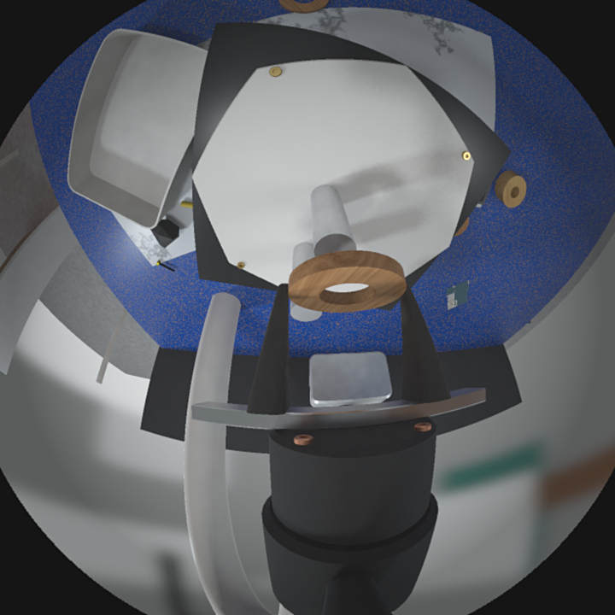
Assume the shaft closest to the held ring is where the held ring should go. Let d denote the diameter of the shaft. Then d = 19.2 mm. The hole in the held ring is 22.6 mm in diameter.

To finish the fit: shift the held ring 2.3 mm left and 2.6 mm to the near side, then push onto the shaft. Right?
No. Swing the held ring's tail end 5° right and 18° to the near side, pivoting on its leading end. Then make that move, and slide it straight on.

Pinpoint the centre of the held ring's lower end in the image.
(346, 281)

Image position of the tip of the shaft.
(335, 251)

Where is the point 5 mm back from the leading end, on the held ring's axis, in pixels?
(347, 293)

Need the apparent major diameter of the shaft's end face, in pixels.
43

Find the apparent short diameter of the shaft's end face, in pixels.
33

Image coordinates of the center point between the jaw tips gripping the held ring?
(346, 284)

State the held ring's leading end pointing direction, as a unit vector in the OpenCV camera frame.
[-0.01, -0.95, 0.31]

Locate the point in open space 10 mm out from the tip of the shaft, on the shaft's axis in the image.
(338, 266)

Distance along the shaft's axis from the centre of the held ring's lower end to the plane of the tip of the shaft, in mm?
16.8 mm

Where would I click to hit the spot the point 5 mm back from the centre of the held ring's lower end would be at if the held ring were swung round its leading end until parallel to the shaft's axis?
(348, 290)

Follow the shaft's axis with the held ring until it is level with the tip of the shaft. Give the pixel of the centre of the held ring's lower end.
(341, 254)
